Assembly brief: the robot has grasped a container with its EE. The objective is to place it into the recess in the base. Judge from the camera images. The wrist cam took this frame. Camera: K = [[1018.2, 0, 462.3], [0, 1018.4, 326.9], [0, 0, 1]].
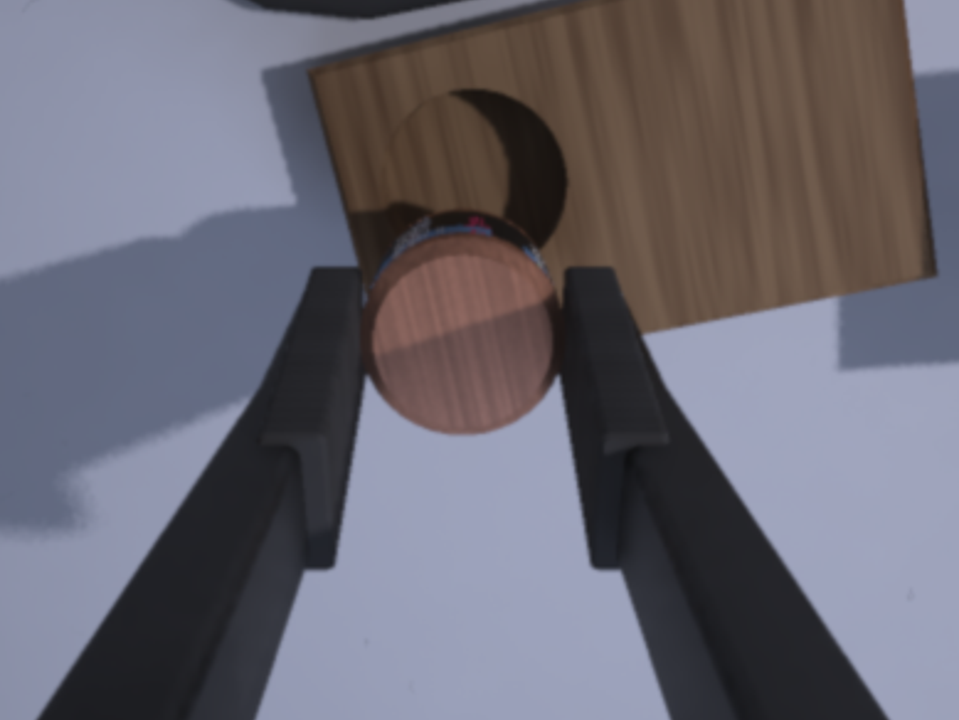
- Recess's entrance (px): (473, 185)
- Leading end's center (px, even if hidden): (462, 293)
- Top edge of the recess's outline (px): (473, 88)
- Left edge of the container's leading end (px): (388, 293)
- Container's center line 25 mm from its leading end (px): (462, 336)
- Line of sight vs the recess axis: 9°
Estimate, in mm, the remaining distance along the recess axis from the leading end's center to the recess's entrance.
Can't tell exactly from nearly end-on: probably 0 to 14 mm. A side view would help.
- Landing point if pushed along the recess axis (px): (463, 291)
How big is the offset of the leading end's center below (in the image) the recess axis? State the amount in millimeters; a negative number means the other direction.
17.0
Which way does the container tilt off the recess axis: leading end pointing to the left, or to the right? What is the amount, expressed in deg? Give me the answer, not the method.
Left, 5°
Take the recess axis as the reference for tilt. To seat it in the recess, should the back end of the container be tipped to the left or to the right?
left
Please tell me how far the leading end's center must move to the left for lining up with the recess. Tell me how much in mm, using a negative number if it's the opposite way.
-1.5
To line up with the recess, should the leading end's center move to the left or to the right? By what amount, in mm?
Right, 1.5 mm
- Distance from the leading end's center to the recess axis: 17.0 mm
